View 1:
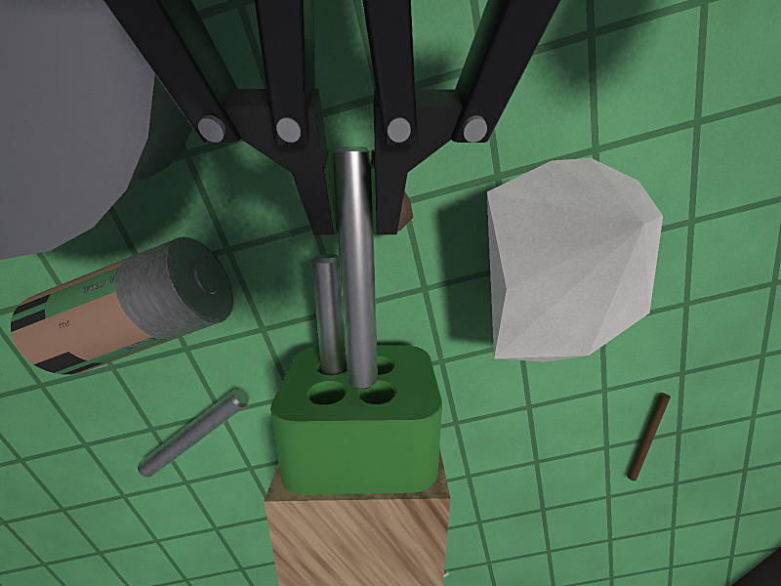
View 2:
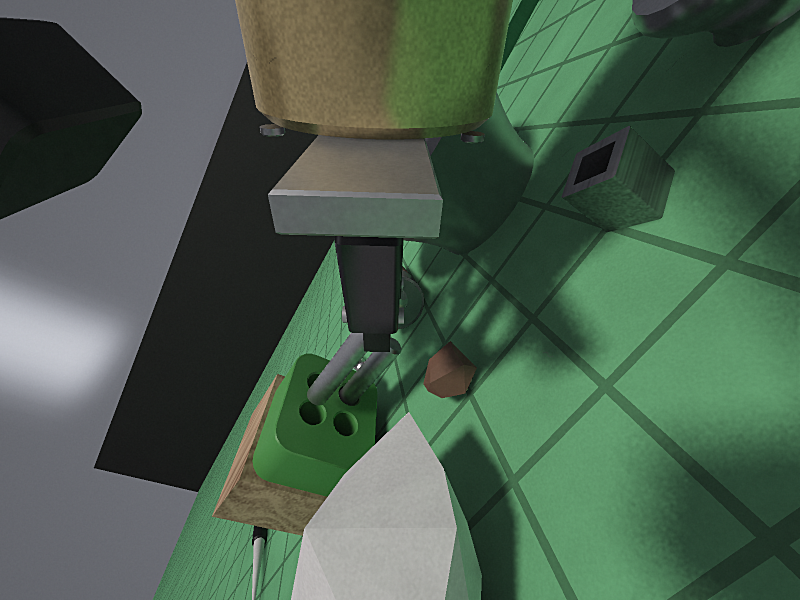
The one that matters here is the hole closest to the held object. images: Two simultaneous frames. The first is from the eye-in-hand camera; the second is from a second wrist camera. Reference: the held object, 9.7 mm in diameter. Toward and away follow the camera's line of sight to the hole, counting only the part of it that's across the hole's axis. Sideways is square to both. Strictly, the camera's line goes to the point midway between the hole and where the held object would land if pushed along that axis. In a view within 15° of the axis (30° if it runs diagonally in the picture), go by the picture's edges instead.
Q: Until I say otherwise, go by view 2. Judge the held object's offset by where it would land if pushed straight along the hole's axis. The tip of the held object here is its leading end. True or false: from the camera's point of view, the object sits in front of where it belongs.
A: False
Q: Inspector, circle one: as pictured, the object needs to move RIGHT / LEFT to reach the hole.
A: Right
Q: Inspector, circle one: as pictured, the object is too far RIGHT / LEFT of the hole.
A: Left
